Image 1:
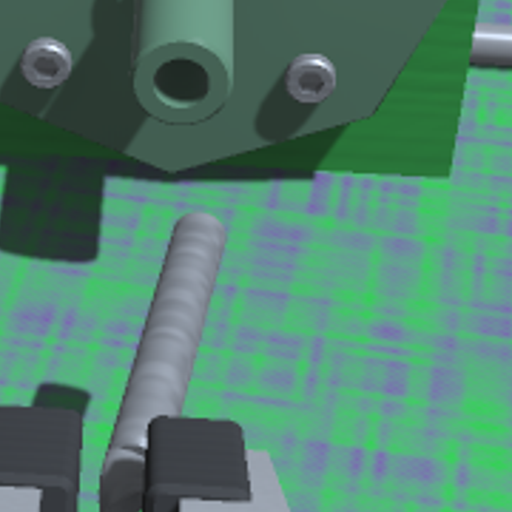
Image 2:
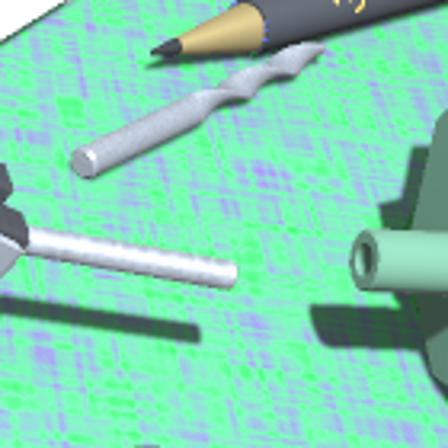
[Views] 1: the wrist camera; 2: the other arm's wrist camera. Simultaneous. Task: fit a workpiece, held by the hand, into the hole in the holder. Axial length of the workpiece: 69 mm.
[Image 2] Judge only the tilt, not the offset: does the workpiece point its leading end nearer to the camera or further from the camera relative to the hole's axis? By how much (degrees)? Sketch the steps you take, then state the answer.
If it were straight, the workpiece would be seen about 65° from end-on
It's seen about 69° from end-on
Its tail end leans 69 - 65 = 4° further from the camera, so its leading end points nearer to the camera
Final answer: Nearer, 4°
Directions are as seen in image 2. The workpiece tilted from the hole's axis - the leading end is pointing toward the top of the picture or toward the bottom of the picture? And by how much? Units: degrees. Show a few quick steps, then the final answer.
Leading end at [233, 276]
20 mm back along its center line: [96, 252]
If it were straight, that would be at [98, 270]
The difference has a component of 17.7 px toward the top of the picture
At about 7.07 px/mm, that's 17.7 / 7.07 = 2.5 mm
Its tail end leans asin(2.5 / 20) = 7° that way, so its leading end points toward the bottom of the picture
Final answer: Down, 7°
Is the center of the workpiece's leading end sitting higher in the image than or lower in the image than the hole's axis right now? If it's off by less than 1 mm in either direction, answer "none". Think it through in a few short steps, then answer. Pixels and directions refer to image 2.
Leading end at [233, 276], hole at [363, 260]
Gap along the axis ≈ 19.4 mm
Pushed straight in, it lands at [362, 281]
Its miss has a component of 21.9 px toward the bottom of the picture
Scale that way ≈ 6.99 px/mm
Offset = 21.9 / 6.99 = 3.1 mm
Final answer: Lower
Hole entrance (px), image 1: [181, 83]
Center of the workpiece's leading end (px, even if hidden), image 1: [200, 232]
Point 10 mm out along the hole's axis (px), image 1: [179, 144]
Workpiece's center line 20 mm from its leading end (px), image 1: [160, 373]
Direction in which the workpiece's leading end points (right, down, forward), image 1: [0.19, -0.55, 0.81]
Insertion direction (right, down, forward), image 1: [0.05, -0.61, 0.79]
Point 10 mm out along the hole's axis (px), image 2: [297, 257]
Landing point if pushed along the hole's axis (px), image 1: [202, 108]
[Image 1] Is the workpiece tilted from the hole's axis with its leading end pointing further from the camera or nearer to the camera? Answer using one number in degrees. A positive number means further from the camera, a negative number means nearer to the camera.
+3
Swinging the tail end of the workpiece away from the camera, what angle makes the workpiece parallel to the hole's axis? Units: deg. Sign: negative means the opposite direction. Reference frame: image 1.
+3
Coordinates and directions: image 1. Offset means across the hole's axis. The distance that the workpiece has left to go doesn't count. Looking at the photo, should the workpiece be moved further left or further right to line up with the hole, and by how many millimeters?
Further left, 1.9 mm
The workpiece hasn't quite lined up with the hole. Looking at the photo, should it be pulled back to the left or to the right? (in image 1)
It should be pulled back to the left.
